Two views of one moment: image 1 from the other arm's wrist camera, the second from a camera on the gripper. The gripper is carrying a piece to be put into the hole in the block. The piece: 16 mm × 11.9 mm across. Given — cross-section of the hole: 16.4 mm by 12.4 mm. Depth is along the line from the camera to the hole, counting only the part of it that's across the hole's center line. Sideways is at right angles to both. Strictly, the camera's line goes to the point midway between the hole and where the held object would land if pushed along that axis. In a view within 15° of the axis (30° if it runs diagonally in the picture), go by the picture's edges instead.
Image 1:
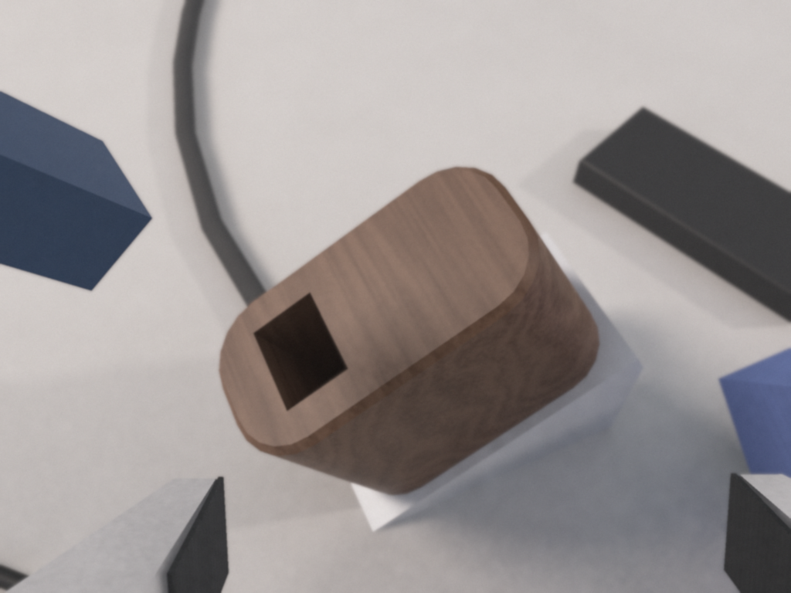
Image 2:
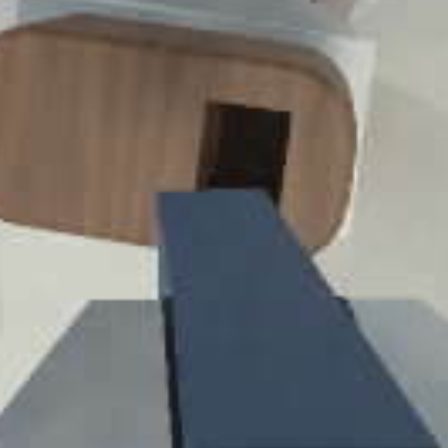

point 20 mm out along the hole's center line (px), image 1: [228, 310]
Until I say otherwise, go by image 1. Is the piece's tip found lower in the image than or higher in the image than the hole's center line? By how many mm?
higher, 2 mm
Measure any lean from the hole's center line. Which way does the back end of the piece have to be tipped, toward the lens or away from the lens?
Toward the lens
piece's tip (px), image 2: [211, 260]
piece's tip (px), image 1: [97, 213]
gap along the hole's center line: 45 mm
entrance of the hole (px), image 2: [241, 162]
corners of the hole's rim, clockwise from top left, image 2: [206, 99], [292, 112], [276, 226], [191, 212]
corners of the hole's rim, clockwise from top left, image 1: [253, 333], [310, 292], [348, 368], [287, 411]
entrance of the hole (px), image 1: [298, 350]
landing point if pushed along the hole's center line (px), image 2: [237, 194]
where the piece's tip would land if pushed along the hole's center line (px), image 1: [288, 328]
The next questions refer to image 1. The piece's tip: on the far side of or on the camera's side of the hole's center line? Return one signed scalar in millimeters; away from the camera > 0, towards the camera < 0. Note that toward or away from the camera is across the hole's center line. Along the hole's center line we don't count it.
4
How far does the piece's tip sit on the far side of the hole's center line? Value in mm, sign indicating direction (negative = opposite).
4
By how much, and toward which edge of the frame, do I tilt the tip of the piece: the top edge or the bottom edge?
8° toward the bottom edge
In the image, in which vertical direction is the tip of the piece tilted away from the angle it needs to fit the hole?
Up
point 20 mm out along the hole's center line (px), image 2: [232, 184]
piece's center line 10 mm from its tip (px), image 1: [26, 185]
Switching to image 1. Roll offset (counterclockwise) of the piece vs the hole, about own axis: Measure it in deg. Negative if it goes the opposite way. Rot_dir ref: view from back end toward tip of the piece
8
